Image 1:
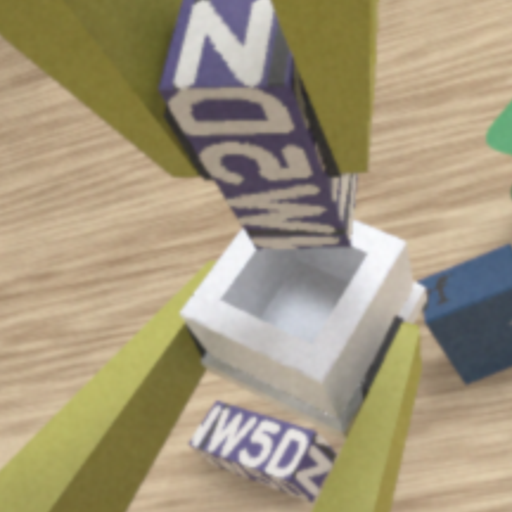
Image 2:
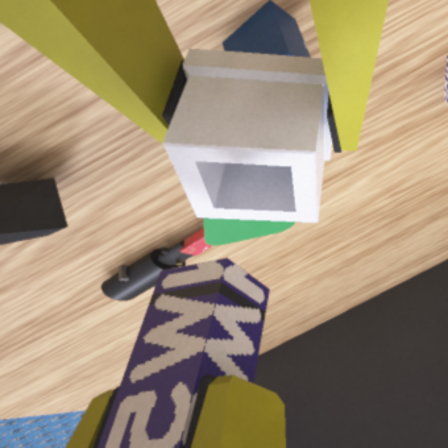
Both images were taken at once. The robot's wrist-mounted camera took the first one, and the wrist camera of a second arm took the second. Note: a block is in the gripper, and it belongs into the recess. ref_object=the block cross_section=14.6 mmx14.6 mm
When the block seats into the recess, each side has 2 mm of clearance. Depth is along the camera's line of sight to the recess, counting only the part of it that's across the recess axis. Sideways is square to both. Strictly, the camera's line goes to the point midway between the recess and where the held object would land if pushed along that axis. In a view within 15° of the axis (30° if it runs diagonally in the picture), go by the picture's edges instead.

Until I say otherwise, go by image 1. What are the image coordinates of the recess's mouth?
[295, 276]
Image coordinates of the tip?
[309, 206]
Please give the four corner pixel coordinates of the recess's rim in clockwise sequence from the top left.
[280, 214], [369, 252], [312, 344], [219, 300]
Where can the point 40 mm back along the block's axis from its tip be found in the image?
[235, 38]
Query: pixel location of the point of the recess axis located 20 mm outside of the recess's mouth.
[269, 215]
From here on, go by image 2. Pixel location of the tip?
[217, 279]
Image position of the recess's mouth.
[249, 188]
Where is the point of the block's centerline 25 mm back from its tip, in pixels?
[177, 433]
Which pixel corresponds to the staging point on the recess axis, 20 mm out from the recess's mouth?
[229, 282]
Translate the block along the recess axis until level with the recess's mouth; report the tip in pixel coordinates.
[236, 200]
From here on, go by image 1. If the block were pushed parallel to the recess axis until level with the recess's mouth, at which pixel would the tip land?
[327, 260]
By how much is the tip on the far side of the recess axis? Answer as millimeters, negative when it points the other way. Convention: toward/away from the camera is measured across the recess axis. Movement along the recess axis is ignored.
0.4
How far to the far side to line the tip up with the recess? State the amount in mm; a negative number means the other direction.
-0.4
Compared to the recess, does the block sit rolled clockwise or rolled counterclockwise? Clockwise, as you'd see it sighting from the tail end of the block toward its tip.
counterclockwise
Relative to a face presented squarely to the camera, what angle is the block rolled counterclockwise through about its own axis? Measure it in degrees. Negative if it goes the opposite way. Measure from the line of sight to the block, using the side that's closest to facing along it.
-26
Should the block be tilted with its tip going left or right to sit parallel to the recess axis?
left
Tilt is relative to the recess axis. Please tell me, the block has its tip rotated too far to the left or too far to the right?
Too far to the right.
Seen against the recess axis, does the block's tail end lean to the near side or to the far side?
near side
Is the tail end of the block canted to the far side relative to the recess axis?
no
